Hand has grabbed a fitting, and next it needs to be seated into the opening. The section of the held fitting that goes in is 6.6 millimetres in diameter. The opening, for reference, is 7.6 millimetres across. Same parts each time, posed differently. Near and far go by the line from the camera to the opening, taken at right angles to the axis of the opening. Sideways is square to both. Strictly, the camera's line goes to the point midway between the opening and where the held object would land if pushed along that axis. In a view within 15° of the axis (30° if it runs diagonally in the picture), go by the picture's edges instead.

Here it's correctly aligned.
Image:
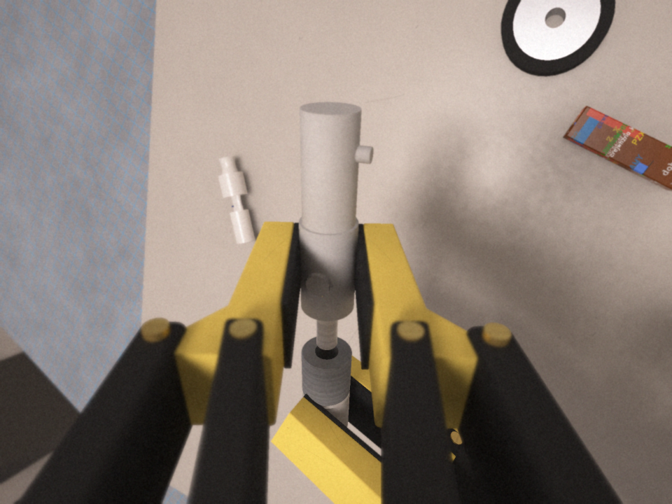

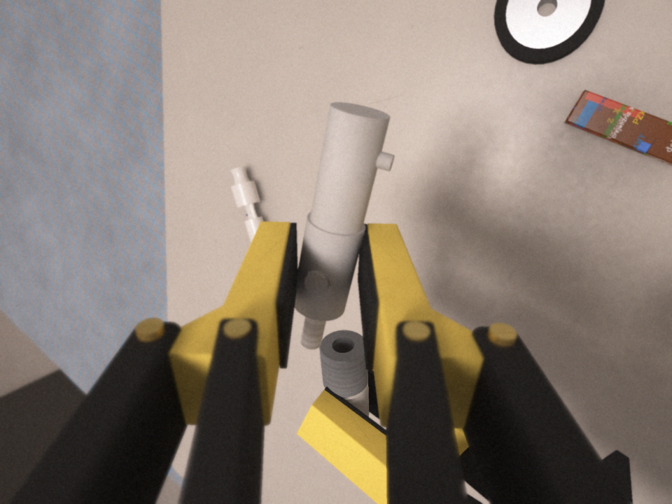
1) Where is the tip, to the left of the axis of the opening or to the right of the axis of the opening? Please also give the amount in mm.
left, 10.4 mm

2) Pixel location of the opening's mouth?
(343, 345)

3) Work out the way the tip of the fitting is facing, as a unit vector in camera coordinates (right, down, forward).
[-0.19, 0.85, 0.49]

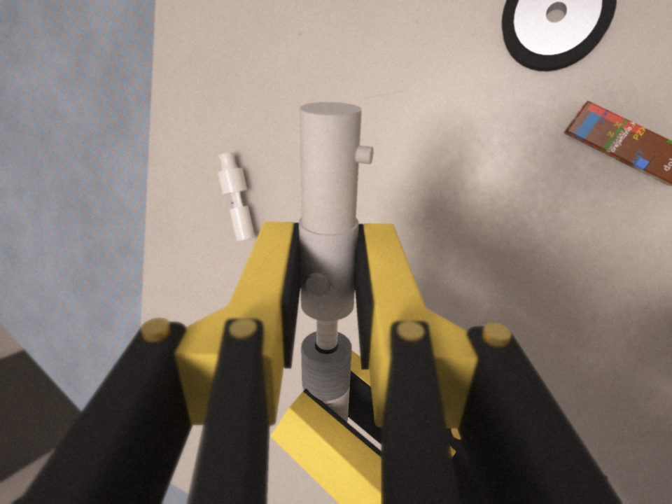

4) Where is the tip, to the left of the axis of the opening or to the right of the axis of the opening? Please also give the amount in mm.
right, 0.1 mm

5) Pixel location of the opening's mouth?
(326, 345)

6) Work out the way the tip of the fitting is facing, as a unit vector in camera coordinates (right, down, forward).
[-0.02, 0.85, 0.52]

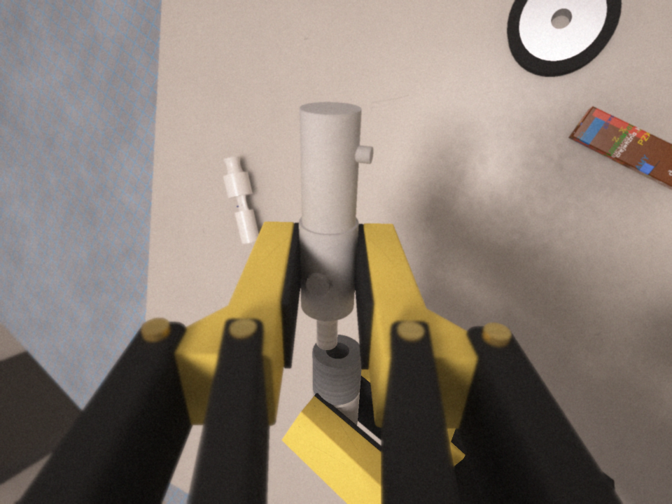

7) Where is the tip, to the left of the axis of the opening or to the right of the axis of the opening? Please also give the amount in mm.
left, 3.5 mm

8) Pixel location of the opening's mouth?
(337, 350)

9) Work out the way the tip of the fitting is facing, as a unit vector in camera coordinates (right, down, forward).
[-0.02, 0.86, 0.52]

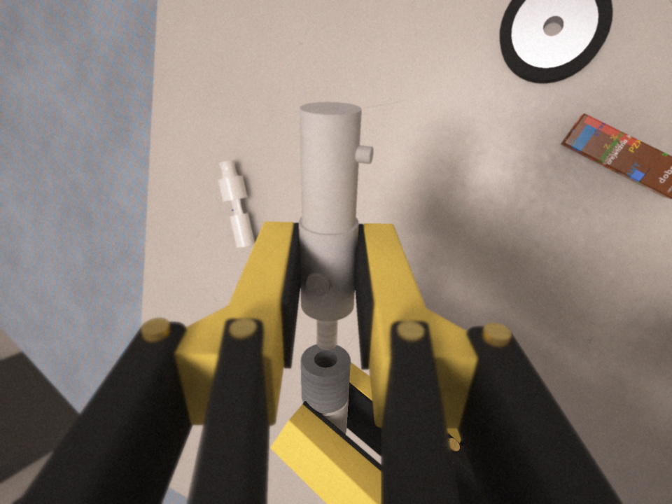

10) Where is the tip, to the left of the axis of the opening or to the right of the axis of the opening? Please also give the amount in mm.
right, 0.3 mm

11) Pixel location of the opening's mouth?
(325, 359)

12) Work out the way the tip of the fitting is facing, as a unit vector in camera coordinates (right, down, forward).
[-0.02, 0.86, 0.52]

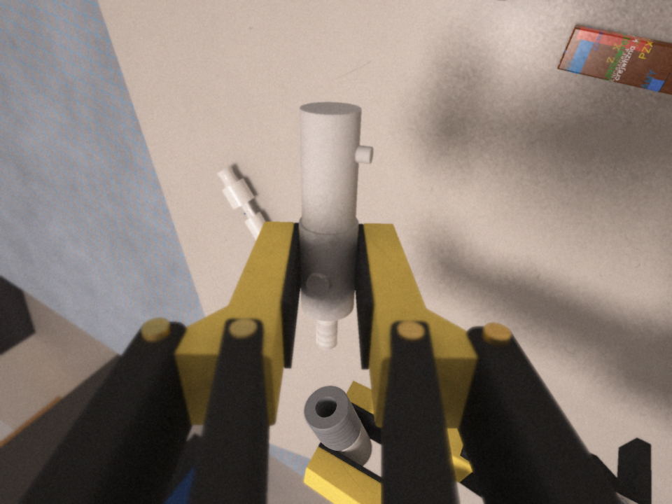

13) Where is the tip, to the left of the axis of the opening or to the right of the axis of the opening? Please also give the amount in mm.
right, 10.2 mm

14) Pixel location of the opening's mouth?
(326, 406)

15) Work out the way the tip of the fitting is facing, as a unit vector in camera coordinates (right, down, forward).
[-0.02, 0.86, 0.52]

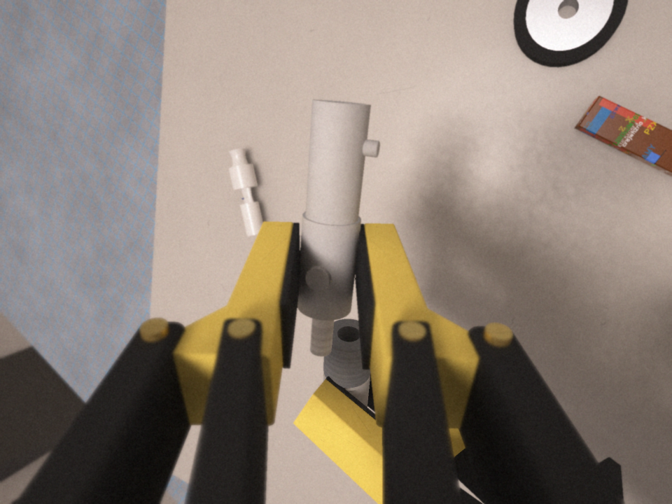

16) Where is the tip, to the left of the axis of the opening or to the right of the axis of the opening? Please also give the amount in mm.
left, 8.7 mm

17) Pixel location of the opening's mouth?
(348, 333)

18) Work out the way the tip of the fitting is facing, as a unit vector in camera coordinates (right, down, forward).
[-0.08, 0.92, 0.38]

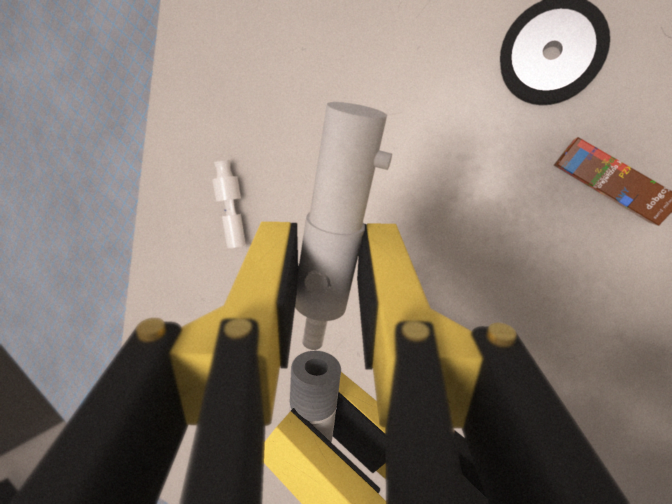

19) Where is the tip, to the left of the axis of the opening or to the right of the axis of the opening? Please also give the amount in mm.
left, 1.9 mm

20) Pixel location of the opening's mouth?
(316, 367)

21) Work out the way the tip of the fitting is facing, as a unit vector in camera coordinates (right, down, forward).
[-0.17, 0.85, 0.49]
